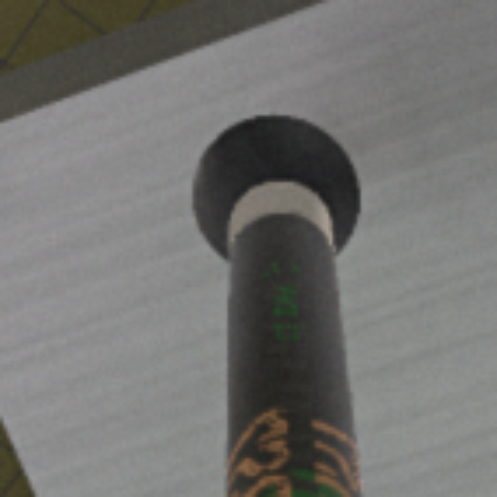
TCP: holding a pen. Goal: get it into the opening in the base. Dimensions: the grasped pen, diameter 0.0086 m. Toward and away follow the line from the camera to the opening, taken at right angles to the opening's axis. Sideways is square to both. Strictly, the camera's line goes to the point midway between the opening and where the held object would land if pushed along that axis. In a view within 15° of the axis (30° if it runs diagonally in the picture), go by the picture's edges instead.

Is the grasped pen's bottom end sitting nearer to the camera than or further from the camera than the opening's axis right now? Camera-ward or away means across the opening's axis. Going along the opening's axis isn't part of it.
Nearer

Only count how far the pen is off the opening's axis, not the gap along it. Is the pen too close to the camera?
Yes.

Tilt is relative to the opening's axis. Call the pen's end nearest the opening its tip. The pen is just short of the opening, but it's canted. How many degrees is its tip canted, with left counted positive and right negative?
+8.3°

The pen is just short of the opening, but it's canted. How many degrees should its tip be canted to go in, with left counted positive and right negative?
-8.3°

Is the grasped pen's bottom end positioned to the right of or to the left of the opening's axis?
Right

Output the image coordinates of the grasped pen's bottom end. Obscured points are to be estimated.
(279, 225)

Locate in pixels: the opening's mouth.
(275, 197)

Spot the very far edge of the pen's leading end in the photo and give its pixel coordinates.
(265, 259)

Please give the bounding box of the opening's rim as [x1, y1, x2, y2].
[191, 114, 360, 278]

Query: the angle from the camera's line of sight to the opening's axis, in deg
16.5°

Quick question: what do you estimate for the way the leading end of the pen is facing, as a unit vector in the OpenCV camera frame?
[0.00, -0.35, 0.94]

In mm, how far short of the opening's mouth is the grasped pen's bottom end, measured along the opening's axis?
13 mm

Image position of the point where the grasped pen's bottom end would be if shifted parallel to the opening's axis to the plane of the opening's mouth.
(296, 186)

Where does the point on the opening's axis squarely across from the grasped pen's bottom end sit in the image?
(258, 237)

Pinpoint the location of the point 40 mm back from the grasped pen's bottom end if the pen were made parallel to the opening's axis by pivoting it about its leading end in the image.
(212, 387)

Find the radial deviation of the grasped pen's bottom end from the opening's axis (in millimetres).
2 mm
